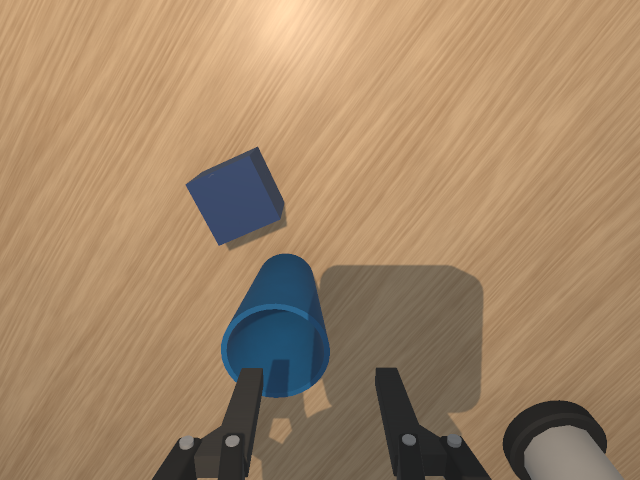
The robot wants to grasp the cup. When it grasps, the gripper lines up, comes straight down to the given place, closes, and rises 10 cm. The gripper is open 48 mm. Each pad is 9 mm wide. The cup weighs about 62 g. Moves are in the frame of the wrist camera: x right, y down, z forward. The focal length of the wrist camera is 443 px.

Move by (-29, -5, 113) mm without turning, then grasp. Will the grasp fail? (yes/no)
yes

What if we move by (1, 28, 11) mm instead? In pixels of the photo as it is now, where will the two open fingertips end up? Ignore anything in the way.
(268, 431) and (374, 430)

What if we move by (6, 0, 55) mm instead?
(286, 346) and (372, 345)

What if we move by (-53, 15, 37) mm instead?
(168, 383) and (262, 383)

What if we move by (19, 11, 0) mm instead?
(306, 401) and (418, 400)
